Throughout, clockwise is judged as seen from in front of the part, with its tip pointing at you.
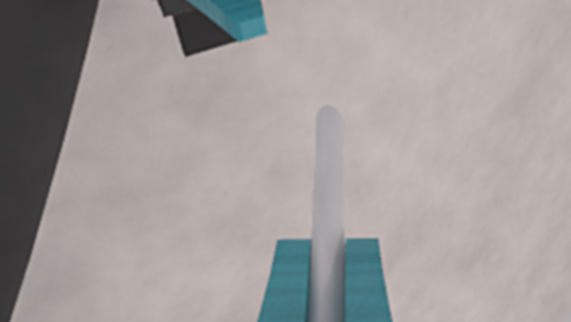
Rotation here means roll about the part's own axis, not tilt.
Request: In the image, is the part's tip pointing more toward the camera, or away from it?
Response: Away

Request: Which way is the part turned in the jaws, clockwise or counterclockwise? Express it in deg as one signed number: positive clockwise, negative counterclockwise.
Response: 9.5
